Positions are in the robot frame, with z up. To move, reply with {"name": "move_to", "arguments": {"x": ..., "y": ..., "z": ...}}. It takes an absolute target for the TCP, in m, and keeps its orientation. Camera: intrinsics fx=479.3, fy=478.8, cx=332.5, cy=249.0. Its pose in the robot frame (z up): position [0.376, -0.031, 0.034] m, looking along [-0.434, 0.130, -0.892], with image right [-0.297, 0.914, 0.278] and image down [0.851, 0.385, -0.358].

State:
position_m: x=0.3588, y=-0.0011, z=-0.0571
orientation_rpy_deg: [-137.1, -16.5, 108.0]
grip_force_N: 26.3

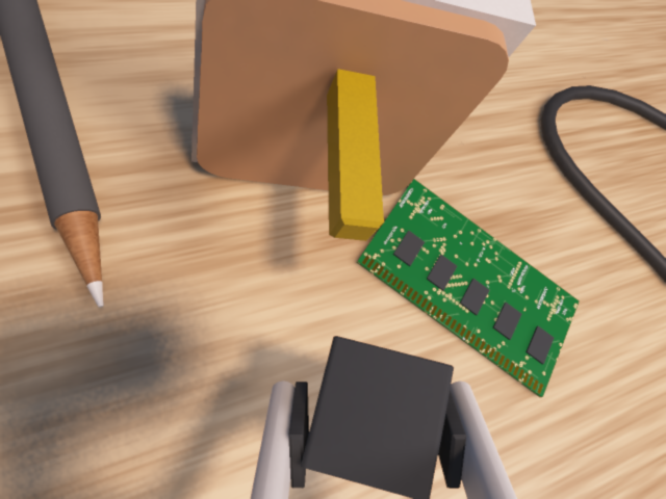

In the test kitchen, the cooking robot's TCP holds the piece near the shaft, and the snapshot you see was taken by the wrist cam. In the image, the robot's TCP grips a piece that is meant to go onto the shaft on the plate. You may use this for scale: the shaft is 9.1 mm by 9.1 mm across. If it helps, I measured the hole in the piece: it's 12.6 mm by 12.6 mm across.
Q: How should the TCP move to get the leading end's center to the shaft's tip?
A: {"name": "move_to", "arguments": {"x": 0.3366, "y": -0.0139, "z": -0.0593}}
